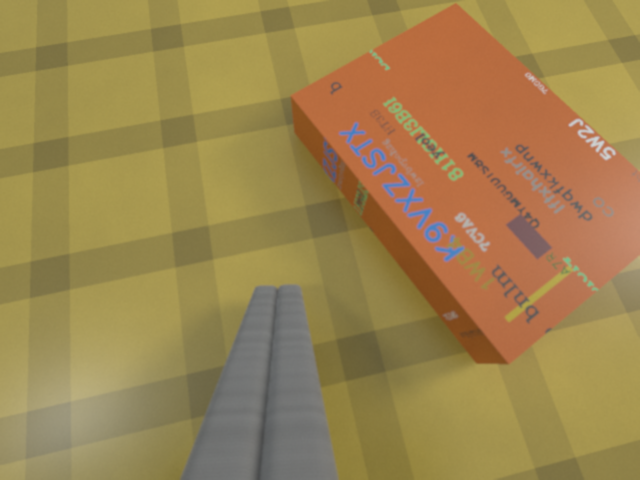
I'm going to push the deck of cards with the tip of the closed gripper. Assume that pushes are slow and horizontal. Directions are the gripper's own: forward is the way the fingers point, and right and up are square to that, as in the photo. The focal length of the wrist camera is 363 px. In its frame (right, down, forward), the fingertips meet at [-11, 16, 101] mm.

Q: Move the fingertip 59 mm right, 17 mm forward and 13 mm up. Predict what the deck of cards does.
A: It slides, and turns counterclockwise by about 25° (seen from above).

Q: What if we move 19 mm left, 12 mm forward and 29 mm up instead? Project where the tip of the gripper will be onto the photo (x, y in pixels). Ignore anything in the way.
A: [199, 184]
